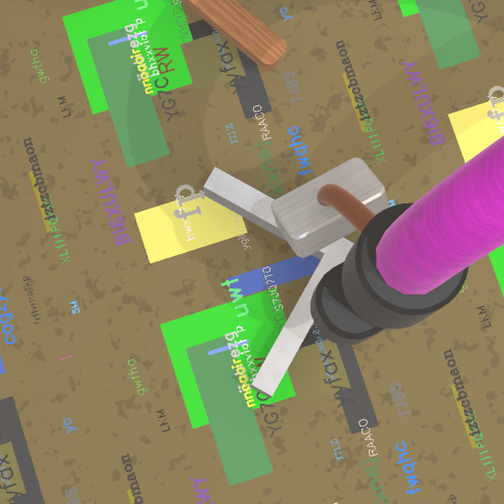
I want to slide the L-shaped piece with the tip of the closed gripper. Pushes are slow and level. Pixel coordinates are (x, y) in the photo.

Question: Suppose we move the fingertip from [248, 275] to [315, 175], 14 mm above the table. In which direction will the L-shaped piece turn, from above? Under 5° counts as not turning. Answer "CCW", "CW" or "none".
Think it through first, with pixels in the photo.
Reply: In the photo, it goes mostly up.
The center of mass is at [287, 270].
The push's line passes left of the center of mass.
Pushing up, left of the center of mass, turns it clockwise.
Answer: CW
